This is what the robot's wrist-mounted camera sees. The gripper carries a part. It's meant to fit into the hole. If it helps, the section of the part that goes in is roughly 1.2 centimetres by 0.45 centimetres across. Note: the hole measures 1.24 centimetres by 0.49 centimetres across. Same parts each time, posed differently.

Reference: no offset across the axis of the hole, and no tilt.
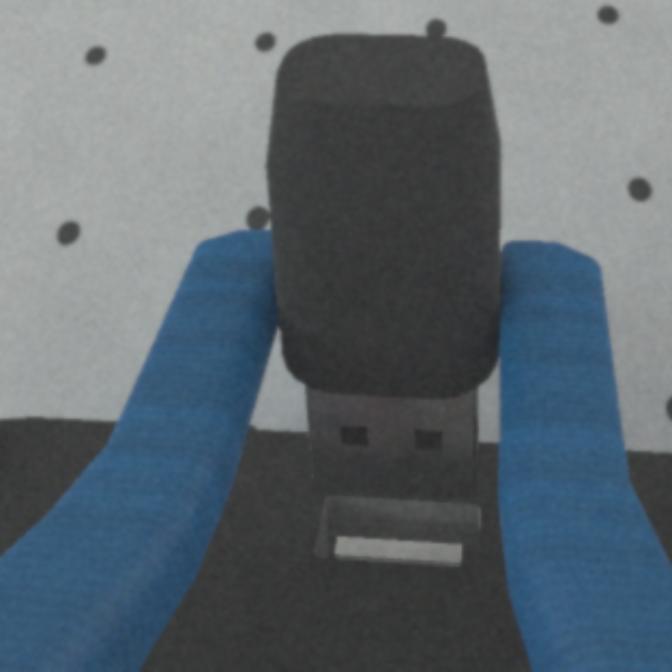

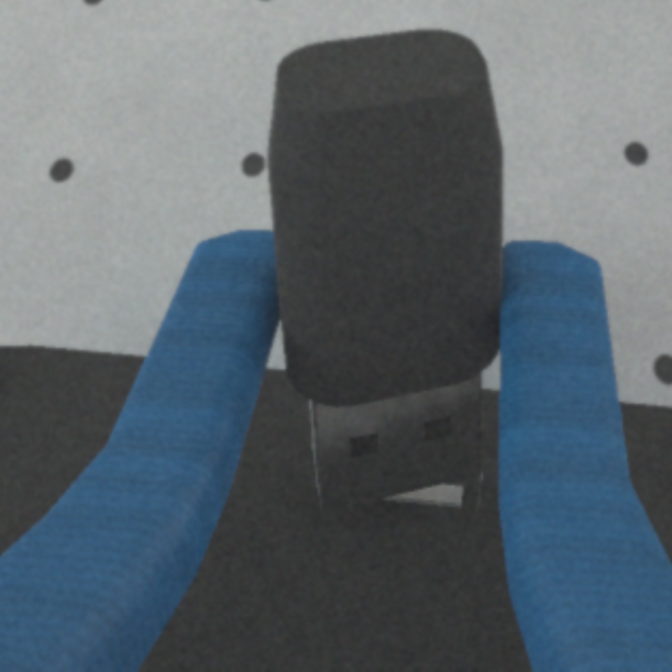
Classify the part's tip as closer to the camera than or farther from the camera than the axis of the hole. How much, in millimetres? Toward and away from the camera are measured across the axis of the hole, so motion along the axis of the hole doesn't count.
1.6 mm closer
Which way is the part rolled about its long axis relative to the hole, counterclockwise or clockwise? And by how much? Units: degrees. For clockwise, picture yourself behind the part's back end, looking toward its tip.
18 degrees counterclockwise
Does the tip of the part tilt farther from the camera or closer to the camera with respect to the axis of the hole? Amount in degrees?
2 degrees closer
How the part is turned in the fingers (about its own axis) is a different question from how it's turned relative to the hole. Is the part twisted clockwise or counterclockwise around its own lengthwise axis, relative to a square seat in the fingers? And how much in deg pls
18 degrees counterclockwise
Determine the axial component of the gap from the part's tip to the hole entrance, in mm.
2.3

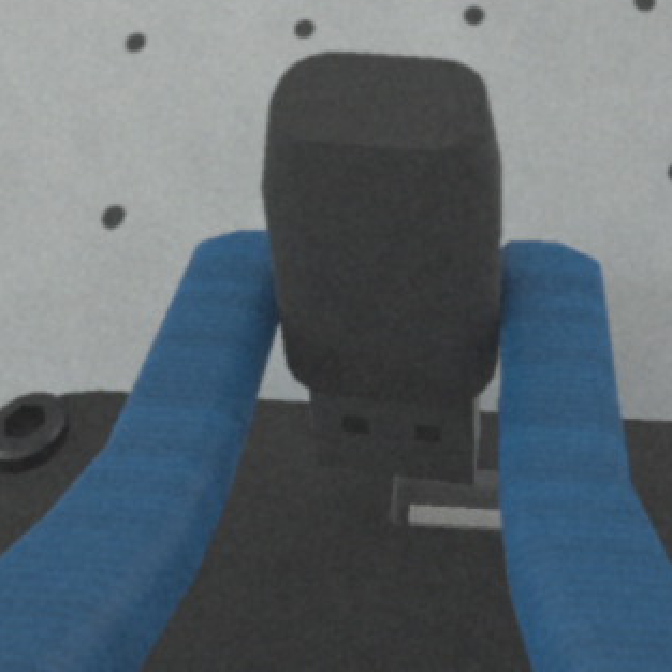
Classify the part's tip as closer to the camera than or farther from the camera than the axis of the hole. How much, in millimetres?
0.6 mm farther
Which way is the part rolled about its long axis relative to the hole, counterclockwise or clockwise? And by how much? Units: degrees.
4 degrees clockwise
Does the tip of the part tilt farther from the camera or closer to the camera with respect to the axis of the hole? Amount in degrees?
7 degrees farther
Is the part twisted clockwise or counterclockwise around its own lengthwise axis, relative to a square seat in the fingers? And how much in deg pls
4 degrees clockwise
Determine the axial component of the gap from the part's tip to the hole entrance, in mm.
4.7

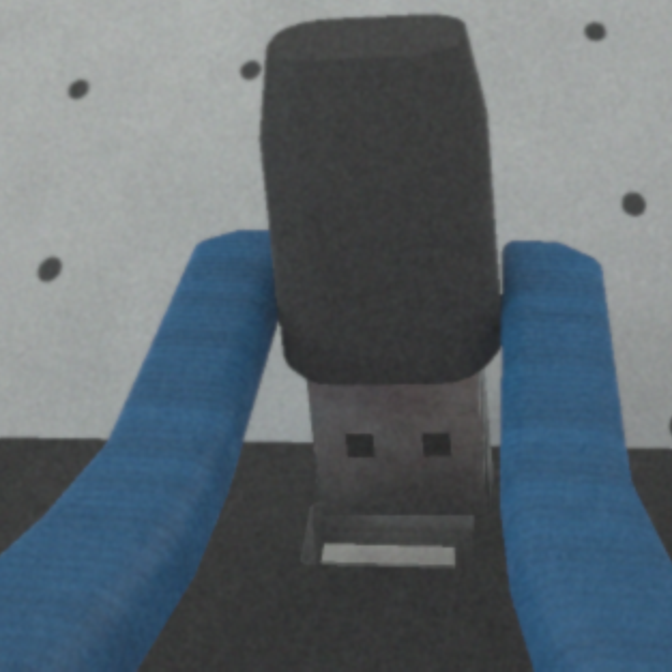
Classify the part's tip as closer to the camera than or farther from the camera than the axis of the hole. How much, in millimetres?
0.8 mm closer
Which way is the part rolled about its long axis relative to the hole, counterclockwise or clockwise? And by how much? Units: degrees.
1 degree clockwise
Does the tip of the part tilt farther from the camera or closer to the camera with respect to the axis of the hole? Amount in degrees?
6 degrees closer
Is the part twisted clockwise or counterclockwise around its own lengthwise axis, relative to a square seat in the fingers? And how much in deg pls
0 degrees
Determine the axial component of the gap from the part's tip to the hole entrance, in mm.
4.5

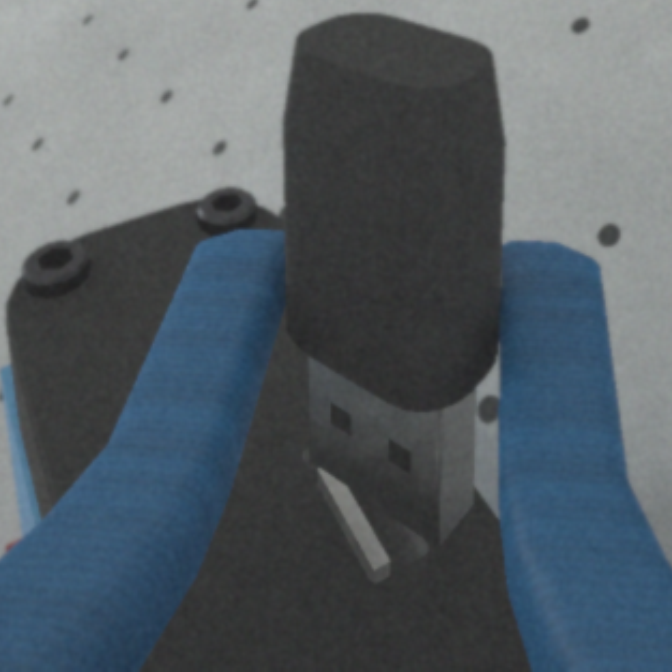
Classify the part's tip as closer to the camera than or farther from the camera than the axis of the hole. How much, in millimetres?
3.1 mm closer
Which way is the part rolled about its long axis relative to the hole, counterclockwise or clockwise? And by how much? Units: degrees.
22 degrees counterclockwise
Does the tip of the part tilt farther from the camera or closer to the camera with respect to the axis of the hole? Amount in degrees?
4 degrees closer
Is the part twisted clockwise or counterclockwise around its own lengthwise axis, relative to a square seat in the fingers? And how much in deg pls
32 degrees clockwise
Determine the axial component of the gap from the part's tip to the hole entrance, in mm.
5.3

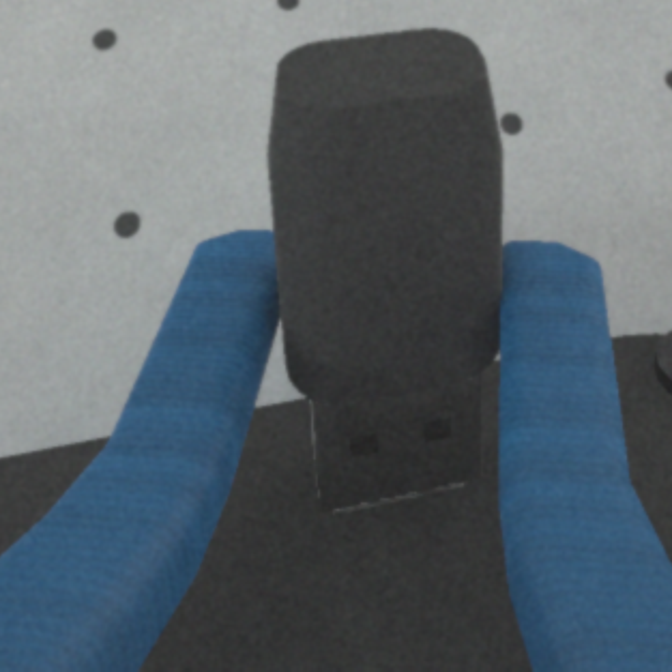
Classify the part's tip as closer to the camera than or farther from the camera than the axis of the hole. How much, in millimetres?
0.1 mm closer
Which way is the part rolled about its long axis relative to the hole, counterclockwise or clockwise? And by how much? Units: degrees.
0 degrees
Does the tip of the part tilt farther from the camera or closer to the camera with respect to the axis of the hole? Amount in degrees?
0 degrees
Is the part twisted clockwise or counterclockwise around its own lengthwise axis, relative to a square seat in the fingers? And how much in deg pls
17 degrees counterclockwise
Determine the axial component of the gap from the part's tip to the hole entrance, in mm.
0.2

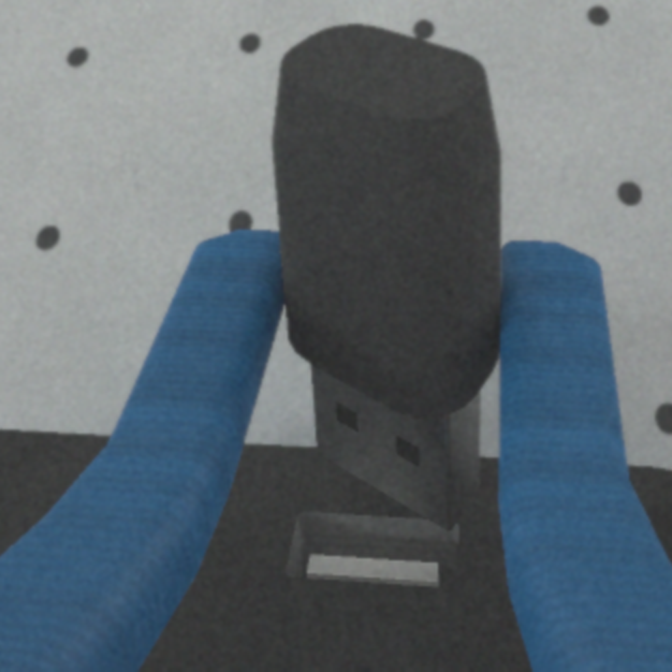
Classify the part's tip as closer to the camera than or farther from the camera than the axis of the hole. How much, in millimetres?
1.9 mm farther
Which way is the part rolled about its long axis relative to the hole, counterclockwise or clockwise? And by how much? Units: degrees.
28 degrees clockwise
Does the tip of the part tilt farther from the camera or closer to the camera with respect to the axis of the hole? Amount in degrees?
0 degrees
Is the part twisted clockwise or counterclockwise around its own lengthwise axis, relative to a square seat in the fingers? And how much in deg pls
28 degrees clockwise
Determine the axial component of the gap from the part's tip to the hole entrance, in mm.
5.4

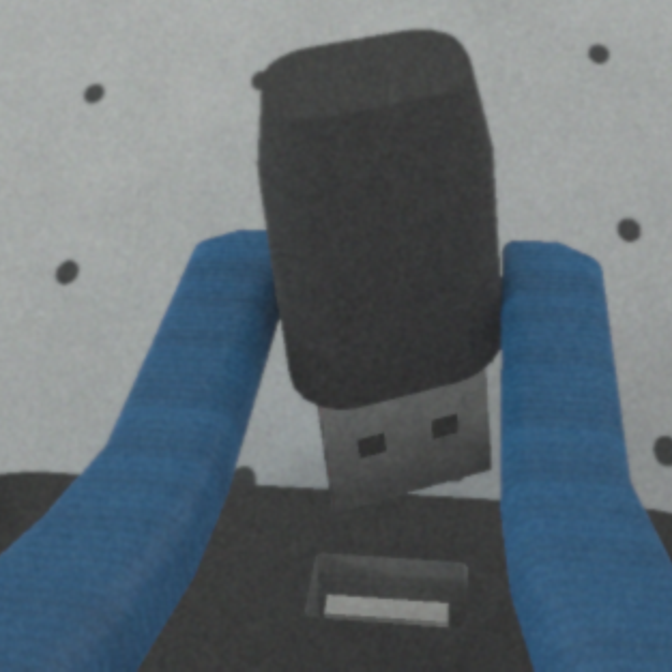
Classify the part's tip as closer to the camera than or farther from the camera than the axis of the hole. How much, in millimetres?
0.1 mm farther
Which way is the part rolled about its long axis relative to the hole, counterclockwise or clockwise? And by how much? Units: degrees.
18 degrees counterclockwise
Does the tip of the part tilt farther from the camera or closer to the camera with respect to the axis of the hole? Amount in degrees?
0 degrees
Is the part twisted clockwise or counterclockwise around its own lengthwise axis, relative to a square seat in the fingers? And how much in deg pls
18 degrees counterclockwise
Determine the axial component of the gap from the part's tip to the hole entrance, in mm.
12.8
